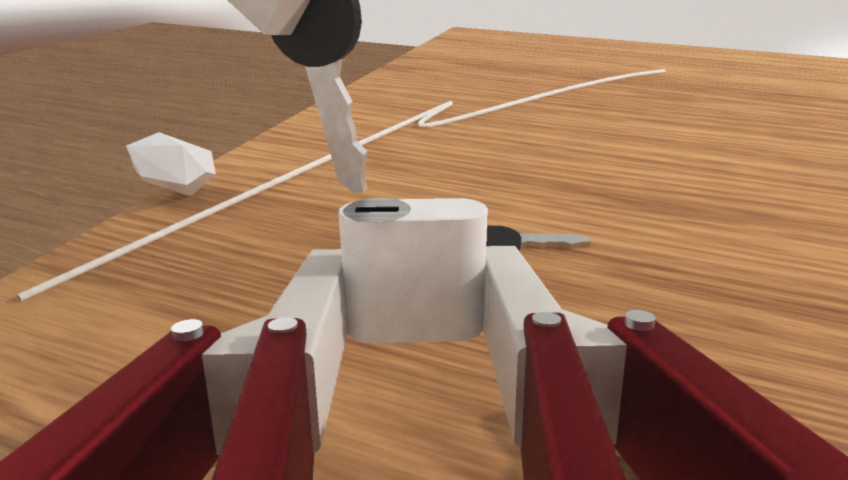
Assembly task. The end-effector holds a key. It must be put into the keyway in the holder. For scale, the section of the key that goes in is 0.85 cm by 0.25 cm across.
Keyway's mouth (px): (377, 209)
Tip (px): (360, 190)
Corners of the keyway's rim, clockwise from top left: (355, 207), (399, 206), (398, 211), (354, 212)
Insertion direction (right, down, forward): [0.01, 0.91, 0.41]
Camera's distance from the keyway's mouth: 12.1 cm
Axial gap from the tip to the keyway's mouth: 1.1 mm
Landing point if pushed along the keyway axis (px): (361, 195)
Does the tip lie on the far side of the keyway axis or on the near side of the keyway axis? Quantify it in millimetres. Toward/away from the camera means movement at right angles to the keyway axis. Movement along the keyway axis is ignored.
Far side, 9.9 mm
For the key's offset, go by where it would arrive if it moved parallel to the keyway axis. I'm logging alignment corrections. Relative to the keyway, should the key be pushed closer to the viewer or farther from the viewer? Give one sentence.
It should be pushed closer to the viewer.
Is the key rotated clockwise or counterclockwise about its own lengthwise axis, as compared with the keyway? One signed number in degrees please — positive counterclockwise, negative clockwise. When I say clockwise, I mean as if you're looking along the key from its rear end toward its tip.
-19
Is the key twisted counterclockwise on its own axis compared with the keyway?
No
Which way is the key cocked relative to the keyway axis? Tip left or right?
Right
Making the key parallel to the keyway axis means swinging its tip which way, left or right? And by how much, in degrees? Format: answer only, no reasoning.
Left, 11°
